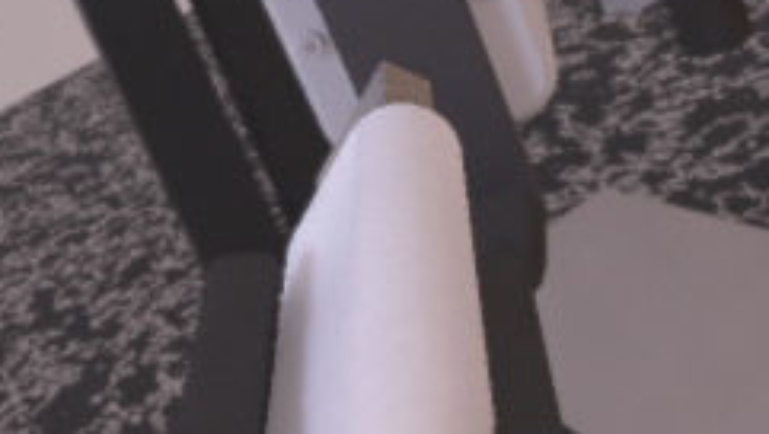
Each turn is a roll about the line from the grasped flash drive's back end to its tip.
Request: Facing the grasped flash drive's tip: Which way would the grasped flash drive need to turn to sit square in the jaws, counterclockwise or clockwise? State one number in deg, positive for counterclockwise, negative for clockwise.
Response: -27
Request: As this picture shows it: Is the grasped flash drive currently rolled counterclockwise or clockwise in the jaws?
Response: Clockwise
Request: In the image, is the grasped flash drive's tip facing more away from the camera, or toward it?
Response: Away
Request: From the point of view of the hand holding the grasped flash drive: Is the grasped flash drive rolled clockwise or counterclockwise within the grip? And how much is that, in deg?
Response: Clockwise, 27°
